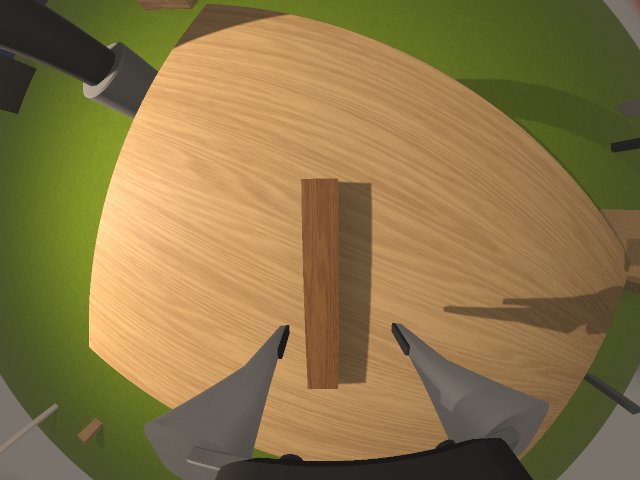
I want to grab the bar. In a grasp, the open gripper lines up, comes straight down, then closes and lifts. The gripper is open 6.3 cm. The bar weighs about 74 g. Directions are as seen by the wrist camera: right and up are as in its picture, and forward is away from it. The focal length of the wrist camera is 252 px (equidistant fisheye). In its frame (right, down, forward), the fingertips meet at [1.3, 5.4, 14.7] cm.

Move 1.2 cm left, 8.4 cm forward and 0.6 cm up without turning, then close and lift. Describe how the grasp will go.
It's held firmly, and lifts cleanly.

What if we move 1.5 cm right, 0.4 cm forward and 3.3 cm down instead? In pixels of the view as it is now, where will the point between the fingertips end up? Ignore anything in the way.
[361, 371]

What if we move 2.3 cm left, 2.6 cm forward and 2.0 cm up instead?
[305, 289]

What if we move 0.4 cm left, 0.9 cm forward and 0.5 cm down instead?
[333, 330]

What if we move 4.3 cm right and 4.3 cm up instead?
[411, 259]

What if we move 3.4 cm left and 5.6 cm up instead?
[283, 237]

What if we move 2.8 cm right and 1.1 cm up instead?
[386, 311]

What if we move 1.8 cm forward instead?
[339, 319]

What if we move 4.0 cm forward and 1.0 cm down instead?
[336, 323]
